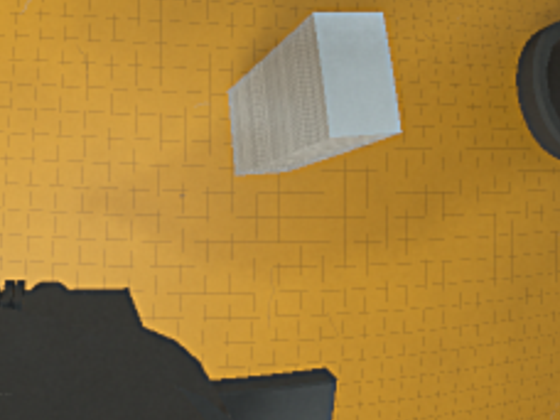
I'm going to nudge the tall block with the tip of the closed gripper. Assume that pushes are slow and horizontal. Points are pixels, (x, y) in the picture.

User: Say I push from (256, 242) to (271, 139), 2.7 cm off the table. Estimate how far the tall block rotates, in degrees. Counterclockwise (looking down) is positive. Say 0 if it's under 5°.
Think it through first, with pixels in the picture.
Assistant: In the picture, it goes mostly up.
The center of mass is at (298, 107). Projected to the push's height, it's at (273, 122).
The push's line passes through the center of mass.
Pushing up, through the center of mass, slides it with almost no turn.
Answer: 0
